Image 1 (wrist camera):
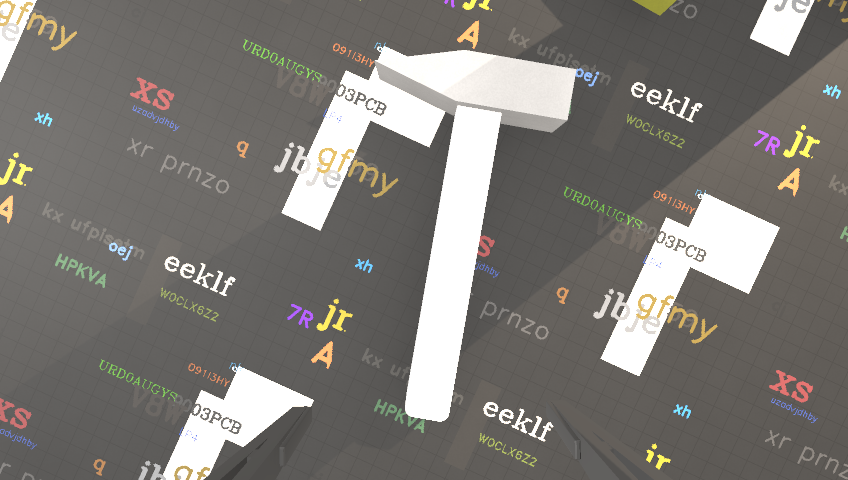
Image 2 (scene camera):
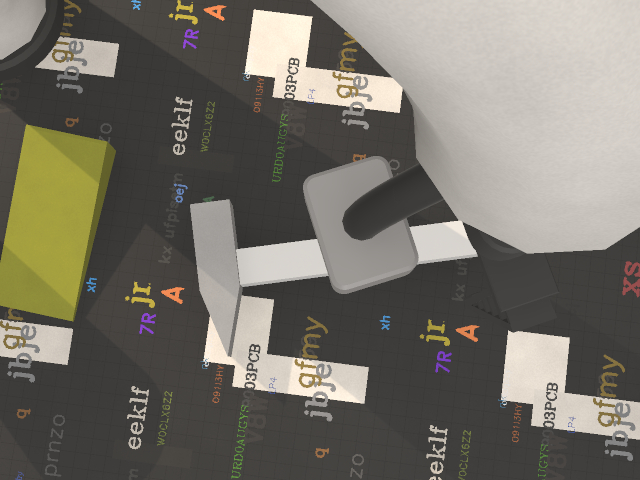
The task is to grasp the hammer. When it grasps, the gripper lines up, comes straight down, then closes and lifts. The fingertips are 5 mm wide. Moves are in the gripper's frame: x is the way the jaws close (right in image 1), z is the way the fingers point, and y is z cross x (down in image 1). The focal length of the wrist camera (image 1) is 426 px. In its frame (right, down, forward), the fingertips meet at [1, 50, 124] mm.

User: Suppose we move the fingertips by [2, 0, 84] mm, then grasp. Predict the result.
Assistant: It swings in the fingers, since they grip too far from its center of mass.
